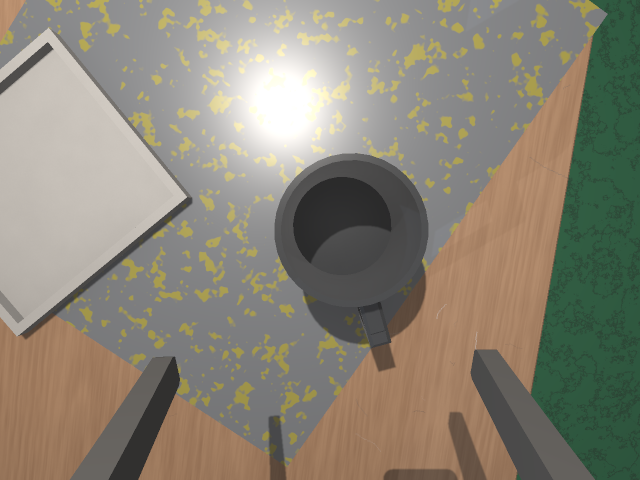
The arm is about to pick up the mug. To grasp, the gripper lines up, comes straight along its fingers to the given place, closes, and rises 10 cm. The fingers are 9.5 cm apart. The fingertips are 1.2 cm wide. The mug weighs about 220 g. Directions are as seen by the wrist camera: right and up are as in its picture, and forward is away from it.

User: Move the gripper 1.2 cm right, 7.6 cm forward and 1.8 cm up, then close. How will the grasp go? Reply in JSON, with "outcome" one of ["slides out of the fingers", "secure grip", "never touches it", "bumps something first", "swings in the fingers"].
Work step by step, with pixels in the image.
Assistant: Open fingertips: (255, 285) and (438, 280)
Their height above the table: 8.8 cm
Way in: clear.
The fingers overlap it by 0.3 cm from their tips.
They meet a corner or a slope.
That's too steep for friction to hold.
Answer: {"outcome": "slides out of the fingers"}

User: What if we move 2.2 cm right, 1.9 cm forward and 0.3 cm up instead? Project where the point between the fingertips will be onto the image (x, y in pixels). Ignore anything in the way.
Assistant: (383, 339)
